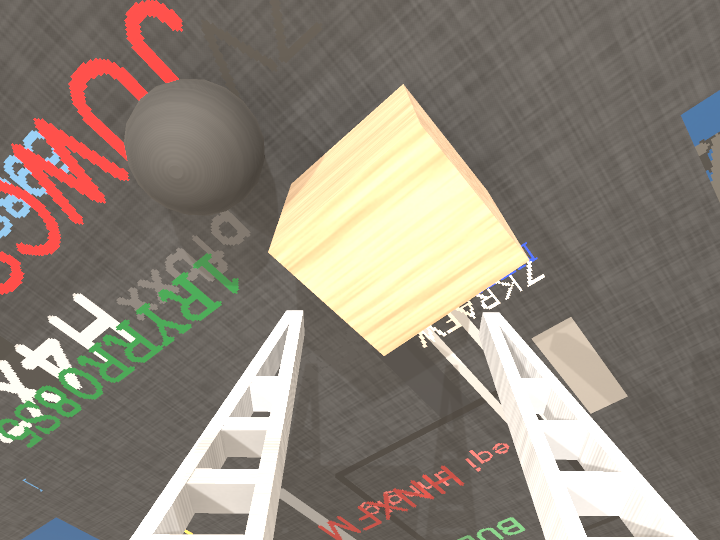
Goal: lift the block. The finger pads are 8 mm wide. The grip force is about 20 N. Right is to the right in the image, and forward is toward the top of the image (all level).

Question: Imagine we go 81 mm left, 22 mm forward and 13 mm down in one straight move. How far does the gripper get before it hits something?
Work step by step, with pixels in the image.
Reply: Path of the gripper's tip: (392, 323) to (98, 230)
Height above the table: 36 mm to 24 mm
After 15 mm, a finger hits the block at (436, 318).
Answer: About 15 mm
